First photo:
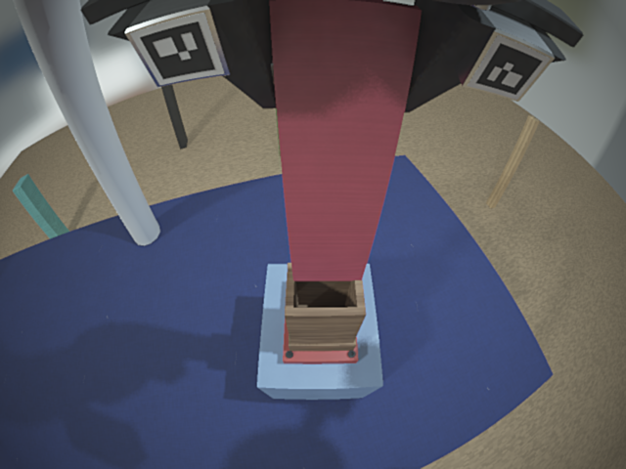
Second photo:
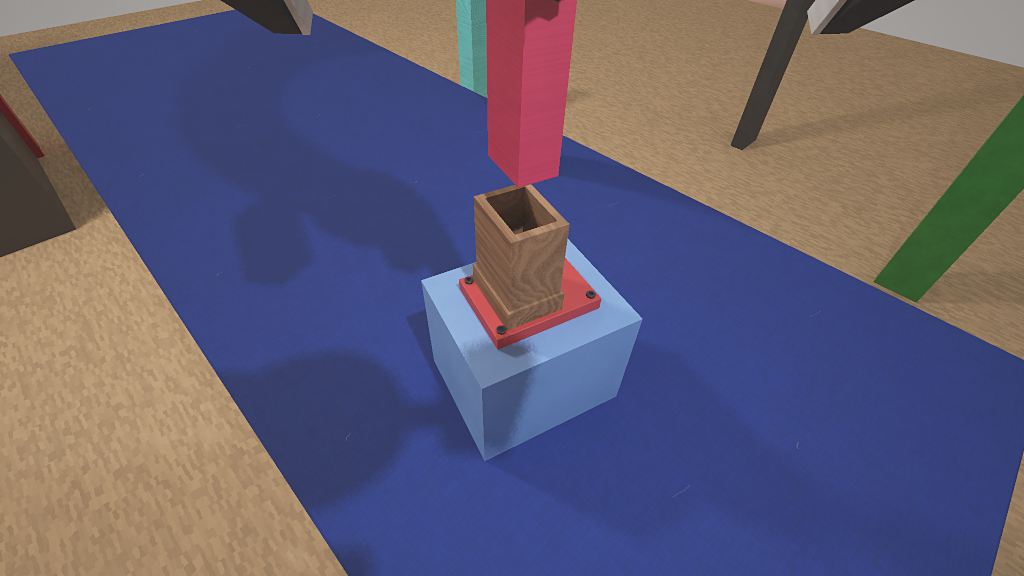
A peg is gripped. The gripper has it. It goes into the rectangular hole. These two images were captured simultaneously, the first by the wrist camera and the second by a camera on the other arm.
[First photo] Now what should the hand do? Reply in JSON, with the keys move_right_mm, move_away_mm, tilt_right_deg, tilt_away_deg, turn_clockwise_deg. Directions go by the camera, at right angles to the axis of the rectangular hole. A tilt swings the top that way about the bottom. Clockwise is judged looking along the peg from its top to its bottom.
{"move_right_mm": 0.0, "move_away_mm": 0.0, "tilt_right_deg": 0, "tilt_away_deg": 0, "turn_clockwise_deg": 0}
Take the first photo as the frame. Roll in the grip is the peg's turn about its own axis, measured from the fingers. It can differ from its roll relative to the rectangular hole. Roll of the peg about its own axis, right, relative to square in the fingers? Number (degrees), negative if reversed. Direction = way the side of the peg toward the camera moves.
0.0
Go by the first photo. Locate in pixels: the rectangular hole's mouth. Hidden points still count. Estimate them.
(324, 287)
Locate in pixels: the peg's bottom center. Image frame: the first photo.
(327, 262)
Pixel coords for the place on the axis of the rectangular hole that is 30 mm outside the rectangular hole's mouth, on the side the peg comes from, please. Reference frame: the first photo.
(327, 260)
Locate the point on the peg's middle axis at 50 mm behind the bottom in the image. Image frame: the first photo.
(332, 190)
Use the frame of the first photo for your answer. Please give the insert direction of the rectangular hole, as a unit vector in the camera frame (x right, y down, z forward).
[0.00, 0.62, 0.78]
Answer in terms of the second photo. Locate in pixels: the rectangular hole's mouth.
(520, 209)
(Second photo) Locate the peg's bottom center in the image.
(522, 167)
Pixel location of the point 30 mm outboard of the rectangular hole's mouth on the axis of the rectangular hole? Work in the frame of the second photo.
(522, 164)
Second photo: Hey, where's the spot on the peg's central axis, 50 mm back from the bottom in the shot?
(526, 72)
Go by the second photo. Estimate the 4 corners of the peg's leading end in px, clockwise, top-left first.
(490, 157), (525, 148), (555, 177), (518, 187)
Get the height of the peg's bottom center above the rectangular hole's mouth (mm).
28.2 mm
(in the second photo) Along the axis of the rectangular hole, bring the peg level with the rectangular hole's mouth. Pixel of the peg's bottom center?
(520, 209)
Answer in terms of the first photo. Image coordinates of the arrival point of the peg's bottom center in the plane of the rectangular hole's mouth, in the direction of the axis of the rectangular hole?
(324, 287)
